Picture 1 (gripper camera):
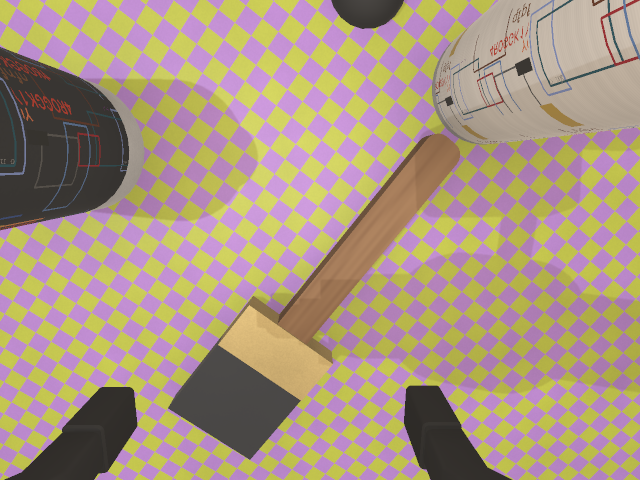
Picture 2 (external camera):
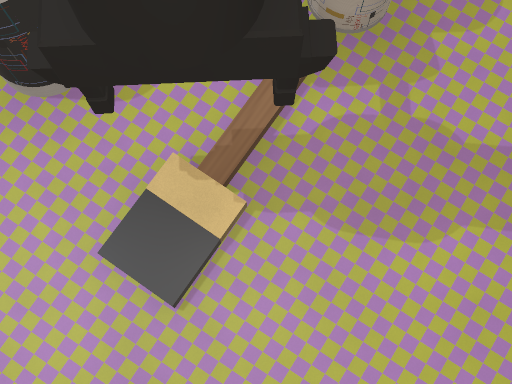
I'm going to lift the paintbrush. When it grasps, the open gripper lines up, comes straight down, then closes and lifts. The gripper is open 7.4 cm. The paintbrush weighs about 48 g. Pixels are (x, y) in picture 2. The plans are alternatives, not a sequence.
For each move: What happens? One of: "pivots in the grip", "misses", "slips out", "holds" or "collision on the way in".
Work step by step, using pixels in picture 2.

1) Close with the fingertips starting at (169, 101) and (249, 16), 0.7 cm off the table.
Way in: clear.
Between the pads: nothing. They close 2.8 cm to the side of it.
Answer: misses

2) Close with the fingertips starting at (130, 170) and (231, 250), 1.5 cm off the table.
Way in: clear.
Between the pads: nothing. They close 0.2 cm short of it.
Answer: misses

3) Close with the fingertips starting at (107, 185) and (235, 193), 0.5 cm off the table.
Way in: a finger hits the paintbrush at (235, 198).
Answer: collision on the way in

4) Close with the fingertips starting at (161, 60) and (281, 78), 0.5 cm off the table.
Way in: a finger hits the paintbrush at (295, 84).
Answer: collision on the way in
